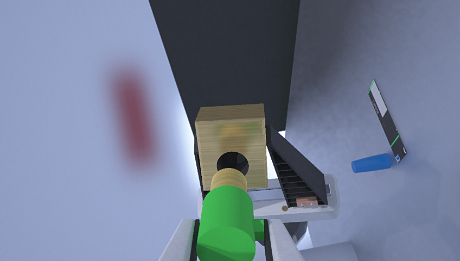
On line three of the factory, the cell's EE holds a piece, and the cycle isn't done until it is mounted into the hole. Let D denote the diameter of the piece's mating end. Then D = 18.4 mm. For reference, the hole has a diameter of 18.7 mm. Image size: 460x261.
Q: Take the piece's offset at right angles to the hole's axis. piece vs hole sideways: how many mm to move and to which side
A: 1.0 mm, right
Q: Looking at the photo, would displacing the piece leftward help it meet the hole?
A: No
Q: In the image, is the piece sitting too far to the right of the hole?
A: No
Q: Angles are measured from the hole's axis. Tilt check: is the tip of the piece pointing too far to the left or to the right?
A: left
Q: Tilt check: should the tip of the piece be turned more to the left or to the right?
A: right
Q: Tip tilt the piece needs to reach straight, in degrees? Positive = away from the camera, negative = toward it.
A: +2°
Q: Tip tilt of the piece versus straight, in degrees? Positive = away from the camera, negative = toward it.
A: -2°
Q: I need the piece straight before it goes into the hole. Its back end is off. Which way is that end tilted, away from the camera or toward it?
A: Away from the camera.
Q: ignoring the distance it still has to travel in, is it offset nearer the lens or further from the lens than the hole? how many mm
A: nearer the lens, 1.7 mm
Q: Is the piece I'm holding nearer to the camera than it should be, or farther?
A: It's nearer than it should be.
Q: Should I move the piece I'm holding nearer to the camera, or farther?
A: I should move it farther.
